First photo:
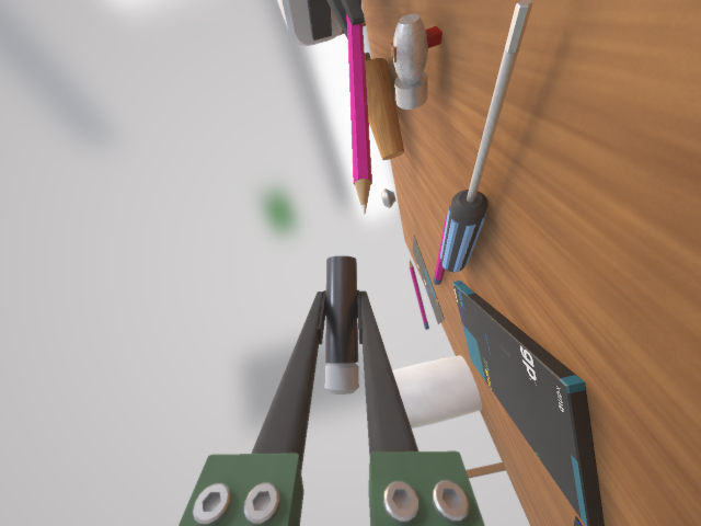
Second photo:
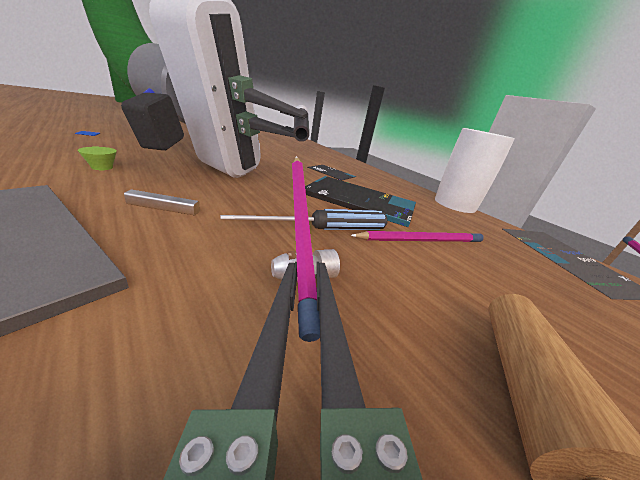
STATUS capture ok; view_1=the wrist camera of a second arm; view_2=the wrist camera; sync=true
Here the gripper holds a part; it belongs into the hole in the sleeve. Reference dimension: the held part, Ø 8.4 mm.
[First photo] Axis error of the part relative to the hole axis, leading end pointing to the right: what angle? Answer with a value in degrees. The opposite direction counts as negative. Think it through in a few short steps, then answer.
Leading end at (364, 213)
50 mm back along its center line: (359, 117)
If it were straight, that would be at (361, 113)
The difference has a component of 2.1 px to the left
At about 2.15 px/mm, that's 2.1 / 2.15 = 1.0 mm
Its tail end leans asin(1.0 / 50) = 1° that way, so its leading end points to the right
Final answer: 1
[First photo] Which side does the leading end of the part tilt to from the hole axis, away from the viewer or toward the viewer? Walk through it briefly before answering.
Leading end at (364, 213)
50 mm back along its center line: (359, 117)
If it were straight, that would be at (361, 113)
The difference has a component of 3.9 px away from the viewer
At about 1.65 px/mm, that's 3.9 / 1.65 = 2.4 mm
Its tail end leans asin(2.4 / 50) = 3° that way, so its leading end points toward the viewer
Final answer: Toward
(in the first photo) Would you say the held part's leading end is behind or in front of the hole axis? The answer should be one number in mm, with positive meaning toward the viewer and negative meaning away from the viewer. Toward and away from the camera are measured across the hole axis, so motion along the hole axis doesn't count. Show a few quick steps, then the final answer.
The first photo: leading end at (364, 213), hole at (341, 259)
The second photo: leading end at (296, 156), hole at (301, 133)
Let g be the gap along the axis, d the offset away from the first photo's camera, and s the offset to the right in the first photo
s ≈ 9.7 mm
In the first photo it looks 19.1 mm out along the axis: 0.96 g - 0.27 d + 0.01 s = 19.1
In the second photo it looks -3.8 mm across the axis (right is positive): 1.0 d + 0.01 s = -3.8
Solving: g = 18.7 mm, d = -3.9 mm
Final answer: 3.9
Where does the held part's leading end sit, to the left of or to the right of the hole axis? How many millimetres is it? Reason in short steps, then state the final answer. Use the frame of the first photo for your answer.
Leading end at (364, 213), hole at (341, 259)
Gap along the axis ≈ 18.6 mm
Pushed straight in, it lands at (365, 256)
Its miss has a component of 24.1 px to the right
Scale that way ≈ 2.47 px/mm
Offset = 24.1 / 2.47 = 9.8 mm
Final answer: Right, 9.8 mm
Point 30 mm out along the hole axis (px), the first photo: (341, 194)
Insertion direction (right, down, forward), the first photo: [0.01, 0.97, -0.26]
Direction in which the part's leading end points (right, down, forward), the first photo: [0.03, 0.95, -0.30]
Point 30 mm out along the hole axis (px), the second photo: (301, 151)
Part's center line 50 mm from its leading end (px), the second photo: (299, 193)
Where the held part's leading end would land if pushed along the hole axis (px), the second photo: (296, 145)
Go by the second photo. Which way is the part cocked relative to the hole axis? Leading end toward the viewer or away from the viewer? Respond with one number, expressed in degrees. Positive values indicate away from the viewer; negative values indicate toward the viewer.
1
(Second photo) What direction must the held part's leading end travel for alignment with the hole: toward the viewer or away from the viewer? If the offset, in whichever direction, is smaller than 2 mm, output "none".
Toward
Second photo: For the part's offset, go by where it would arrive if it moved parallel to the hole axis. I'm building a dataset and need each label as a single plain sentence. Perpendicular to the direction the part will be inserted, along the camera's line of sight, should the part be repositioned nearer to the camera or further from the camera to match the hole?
It should be repositioned nearer to the camera.
